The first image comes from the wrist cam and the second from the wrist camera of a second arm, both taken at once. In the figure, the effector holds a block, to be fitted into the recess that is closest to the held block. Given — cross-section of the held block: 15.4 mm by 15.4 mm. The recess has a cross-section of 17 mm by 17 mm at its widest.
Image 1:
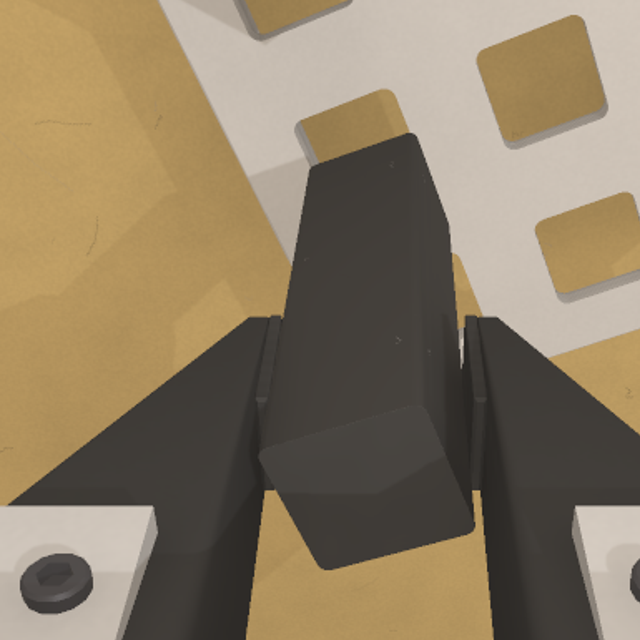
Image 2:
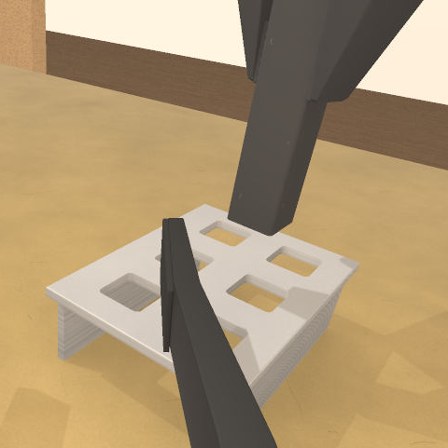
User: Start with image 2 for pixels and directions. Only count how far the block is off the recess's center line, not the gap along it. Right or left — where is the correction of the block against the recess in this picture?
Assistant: Right

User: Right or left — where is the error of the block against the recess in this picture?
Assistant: Left

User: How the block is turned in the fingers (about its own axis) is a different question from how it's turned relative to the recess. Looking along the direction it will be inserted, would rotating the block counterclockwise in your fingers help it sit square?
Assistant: No
